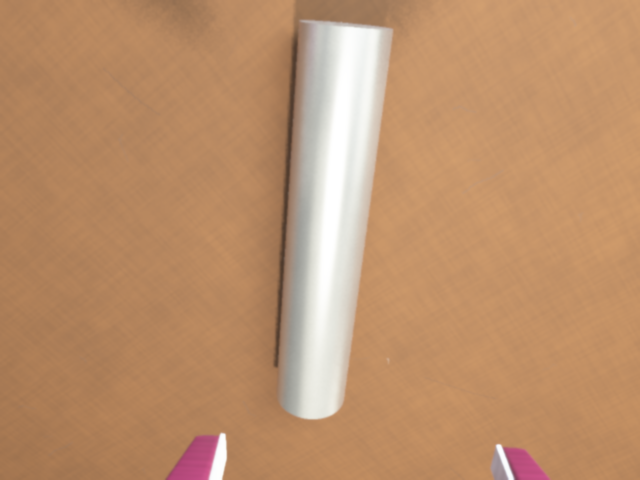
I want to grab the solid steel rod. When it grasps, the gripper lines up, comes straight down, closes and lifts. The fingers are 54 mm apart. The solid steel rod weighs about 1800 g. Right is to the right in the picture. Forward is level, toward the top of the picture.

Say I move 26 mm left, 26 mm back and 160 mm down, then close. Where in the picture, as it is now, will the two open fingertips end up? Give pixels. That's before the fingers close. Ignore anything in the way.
[235, 235] and [342, 239]

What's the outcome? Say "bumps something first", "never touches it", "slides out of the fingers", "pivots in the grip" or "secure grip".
bumps something first
